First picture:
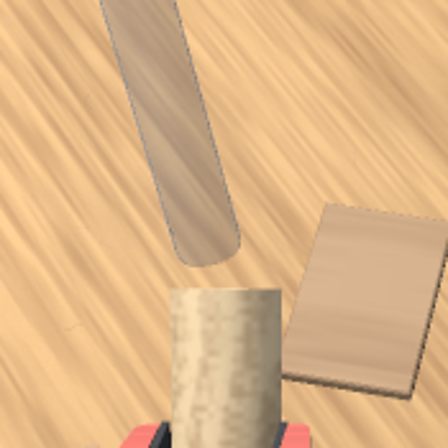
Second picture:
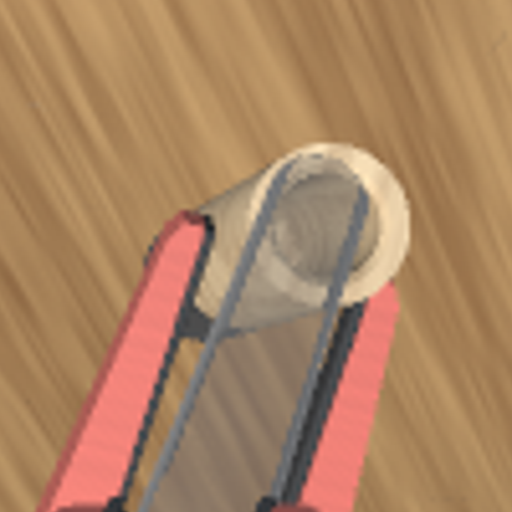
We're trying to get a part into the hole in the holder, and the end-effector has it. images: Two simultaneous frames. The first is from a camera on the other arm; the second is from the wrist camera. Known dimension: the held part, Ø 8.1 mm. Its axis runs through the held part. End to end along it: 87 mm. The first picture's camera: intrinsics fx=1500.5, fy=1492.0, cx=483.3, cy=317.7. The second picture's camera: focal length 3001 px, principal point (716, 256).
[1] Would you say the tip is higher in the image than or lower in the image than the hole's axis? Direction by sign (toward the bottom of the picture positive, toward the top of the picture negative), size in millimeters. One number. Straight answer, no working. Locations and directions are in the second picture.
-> -1.8
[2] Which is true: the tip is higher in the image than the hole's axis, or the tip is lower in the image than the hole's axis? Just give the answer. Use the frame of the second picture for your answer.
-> Higher
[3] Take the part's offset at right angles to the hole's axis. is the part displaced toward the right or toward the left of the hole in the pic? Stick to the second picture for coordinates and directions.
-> toward the left
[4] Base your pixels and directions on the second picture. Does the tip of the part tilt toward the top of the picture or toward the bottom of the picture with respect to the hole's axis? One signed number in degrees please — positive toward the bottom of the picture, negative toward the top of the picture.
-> -26
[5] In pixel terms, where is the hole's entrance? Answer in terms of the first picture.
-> (226, 289)
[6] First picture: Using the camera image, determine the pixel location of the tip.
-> (210, 252)
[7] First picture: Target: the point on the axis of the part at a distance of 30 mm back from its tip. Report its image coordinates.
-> (143, 22)
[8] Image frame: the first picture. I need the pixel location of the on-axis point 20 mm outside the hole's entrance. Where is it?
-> (225, 125)
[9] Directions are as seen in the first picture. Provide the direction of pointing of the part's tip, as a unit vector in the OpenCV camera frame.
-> [0.16, 0.84, 0.52]
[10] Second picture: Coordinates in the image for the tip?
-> (319, 197)
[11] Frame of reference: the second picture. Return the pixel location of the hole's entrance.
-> (329, 224)
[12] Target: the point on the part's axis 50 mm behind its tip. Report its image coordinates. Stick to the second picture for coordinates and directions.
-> (223, 466)
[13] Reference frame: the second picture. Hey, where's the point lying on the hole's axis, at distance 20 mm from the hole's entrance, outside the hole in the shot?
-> (379, 203)
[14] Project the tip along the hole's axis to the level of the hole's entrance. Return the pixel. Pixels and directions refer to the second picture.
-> (309, 202)
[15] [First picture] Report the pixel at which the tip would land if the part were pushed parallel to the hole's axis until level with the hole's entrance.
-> (210, 288)
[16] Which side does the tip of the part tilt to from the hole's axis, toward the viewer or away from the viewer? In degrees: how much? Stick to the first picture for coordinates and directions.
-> Away, 28 degrees
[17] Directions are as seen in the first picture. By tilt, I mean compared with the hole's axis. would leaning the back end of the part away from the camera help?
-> yes
